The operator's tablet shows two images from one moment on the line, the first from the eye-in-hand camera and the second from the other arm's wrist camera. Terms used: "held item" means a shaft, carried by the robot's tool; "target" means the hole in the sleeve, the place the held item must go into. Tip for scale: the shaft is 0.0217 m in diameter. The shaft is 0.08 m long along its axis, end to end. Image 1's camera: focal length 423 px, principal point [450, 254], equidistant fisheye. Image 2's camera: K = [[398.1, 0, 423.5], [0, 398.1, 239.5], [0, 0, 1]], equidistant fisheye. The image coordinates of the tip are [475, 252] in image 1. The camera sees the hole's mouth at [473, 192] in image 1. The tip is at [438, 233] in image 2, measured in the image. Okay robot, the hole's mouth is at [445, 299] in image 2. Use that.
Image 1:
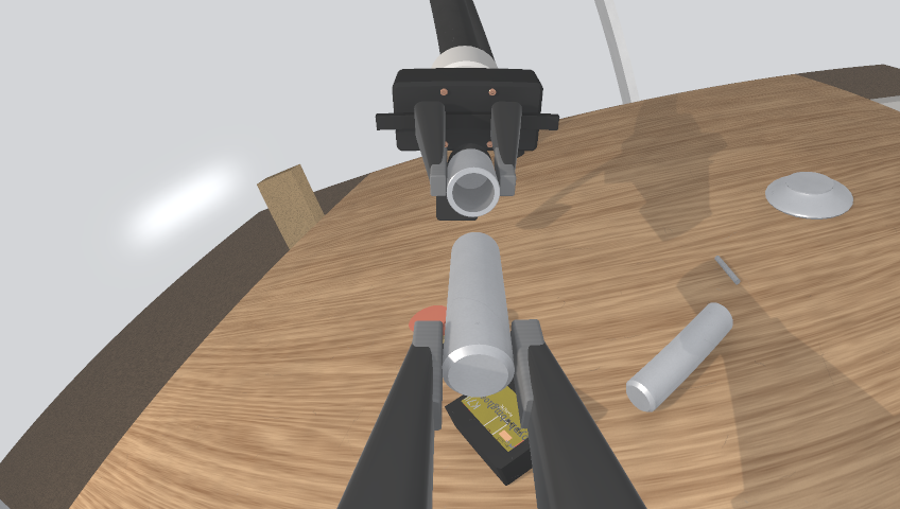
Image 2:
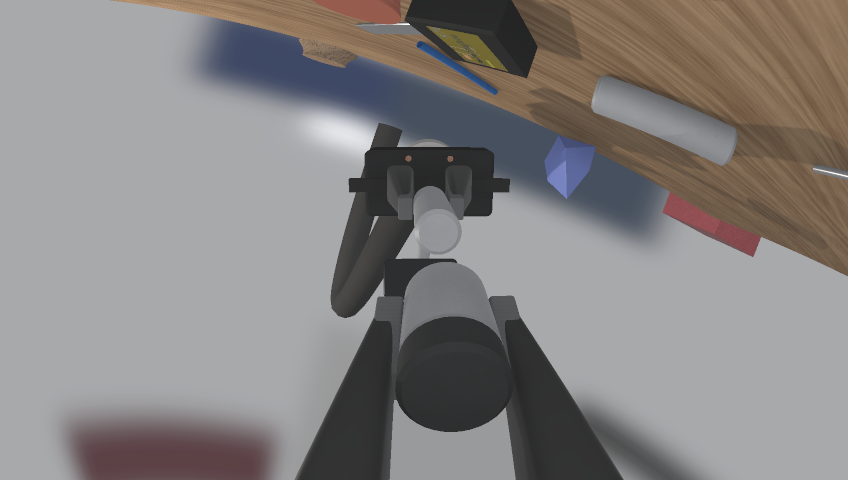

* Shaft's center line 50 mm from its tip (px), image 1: [477, 317]
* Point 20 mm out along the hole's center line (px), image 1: [475, 207]
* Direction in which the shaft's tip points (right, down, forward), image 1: [0.04, -0.46, 0.89]
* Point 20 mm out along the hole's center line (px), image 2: [443, 277]
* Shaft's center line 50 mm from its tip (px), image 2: [432, 211]
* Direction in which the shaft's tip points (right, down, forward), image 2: [0.03, 0.27, -0.96]
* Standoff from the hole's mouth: 46 mm
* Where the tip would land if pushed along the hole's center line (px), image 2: [442, 271]
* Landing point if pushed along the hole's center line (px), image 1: [471, 211]

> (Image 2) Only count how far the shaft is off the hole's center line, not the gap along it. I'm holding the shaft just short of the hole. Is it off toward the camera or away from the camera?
It's off toward the camera.

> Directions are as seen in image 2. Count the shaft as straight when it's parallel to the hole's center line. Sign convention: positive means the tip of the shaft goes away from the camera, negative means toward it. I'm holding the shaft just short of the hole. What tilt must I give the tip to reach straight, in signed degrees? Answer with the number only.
2

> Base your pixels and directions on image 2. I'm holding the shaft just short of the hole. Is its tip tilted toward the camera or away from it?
Toward the camera.

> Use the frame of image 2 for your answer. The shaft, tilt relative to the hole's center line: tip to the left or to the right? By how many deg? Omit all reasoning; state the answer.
Right, 2°

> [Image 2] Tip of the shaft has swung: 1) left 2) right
2

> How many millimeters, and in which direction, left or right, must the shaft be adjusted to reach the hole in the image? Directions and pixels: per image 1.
2 mm, right

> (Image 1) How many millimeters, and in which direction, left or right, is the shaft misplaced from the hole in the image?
2 mm, left
